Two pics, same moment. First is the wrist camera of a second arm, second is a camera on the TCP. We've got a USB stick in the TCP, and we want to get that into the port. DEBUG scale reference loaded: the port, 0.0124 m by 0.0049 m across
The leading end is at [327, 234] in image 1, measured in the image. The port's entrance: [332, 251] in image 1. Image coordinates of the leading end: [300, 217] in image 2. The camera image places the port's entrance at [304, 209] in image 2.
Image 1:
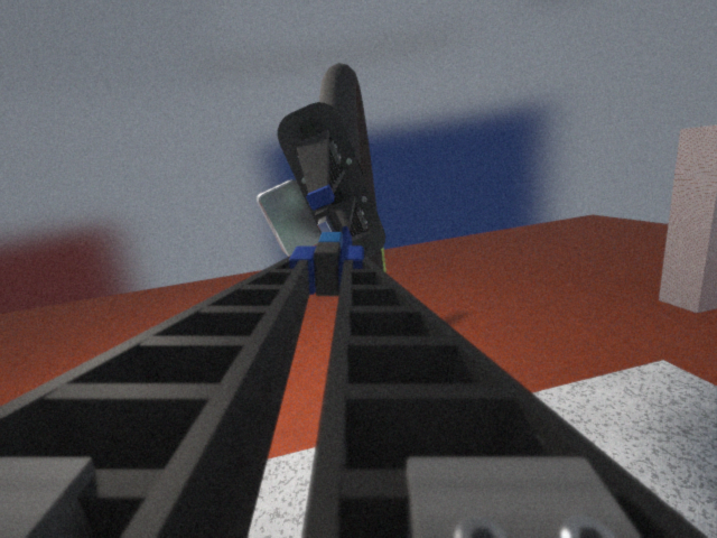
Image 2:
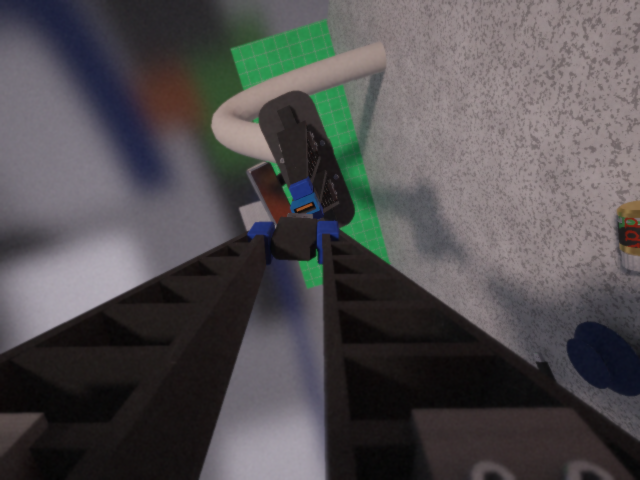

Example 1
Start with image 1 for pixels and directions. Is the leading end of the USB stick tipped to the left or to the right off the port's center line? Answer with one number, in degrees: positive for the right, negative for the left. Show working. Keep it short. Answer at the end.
Leading end at [327, 234]
30 mm back along its center line: [329, 219]
If it were straight, that would be at [332, 219]
The difference has a component of 2.2 px to the left
At about 1.83 px/mm, that's 2.2 / 1.83 = 1.2 mm
Its back end leans asin(1.2 / 30) = 2° that way, so its leading end points to the right
=> 2

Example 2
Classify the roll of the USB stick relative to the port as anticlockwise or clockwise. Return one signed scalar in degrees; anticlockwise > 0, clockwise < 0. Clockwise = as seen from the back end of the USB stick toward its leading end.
-26

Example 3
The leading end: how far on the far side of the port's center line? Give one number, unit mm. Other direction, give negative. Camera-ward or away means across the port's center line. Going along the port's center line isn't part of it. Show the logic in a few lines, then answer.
Leading end at [327, 234], port at [332, 251]
Gap along the axis ≈ 26.3 mm
Pushed straight in, it lands at [322, 251]
Its miss has a component of 3.0 px further from the camera
Scale that way ≈ 2.38 px/mm
Offset = 3.0 / 2.38 = 1.3 mm
=> 1.3

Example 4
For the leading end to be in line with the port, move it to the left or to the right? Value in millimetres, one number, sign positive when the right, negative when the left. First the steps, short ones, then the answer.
Leading end at [327, 234], port at [332, 251]
Gap along the axis ≈ 26.3 mm
Pushed straight in, it lands at [322, 251]
Its miss has a component of 9.7 px to the left
Scale that way ≈ 2.52 px/mm
Offset = 9.7 / 2.52 = 3.8 mm
=> 3.8
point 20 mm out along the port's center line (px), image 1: [335, 237]
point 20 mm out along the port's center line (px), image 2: [303, 220]
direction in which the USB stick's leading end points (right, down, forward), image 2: [0.00, -0.35, 0.94]
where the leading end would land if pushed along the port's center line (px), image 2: [302, 202]
